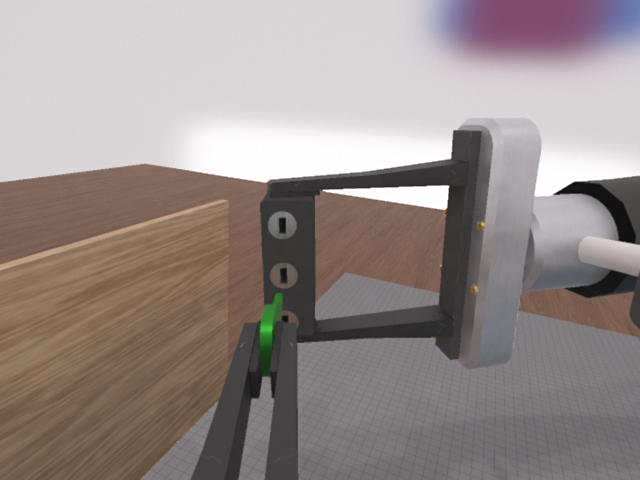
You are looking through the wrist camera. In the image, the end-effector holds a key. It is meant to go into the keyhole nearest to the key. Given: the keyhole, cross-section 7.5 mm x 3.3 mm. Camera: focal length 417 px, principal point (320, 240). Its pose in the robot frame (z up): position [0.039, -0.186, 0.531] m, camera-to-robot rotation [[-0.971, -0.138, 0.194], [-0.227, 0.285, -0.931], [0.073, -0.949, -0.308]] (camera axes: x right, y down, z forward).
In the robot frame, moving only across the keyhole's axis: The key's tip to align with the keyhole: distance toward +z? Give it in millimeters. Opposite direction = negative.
0

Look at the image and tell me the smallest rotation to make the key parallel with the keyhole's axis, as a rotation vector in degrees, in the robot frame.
[0, 0, 0]

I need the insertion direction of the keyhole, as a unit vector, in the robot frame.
[0.23, -0.97, -0.03]

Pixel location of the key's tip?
(279, 295)

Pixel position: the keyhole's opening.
(283, 275)

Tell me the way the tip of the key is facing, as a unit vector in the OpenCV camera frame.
[-0.01, -0.28, 0.96]

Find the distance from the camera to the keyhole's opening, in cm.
19.6 cm

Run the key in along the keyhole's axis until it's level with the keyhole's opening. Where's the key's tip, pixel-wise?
(283, 275)

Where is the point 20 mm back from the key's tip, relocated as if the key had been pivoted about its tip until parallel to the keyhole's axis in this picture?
(274, 317)
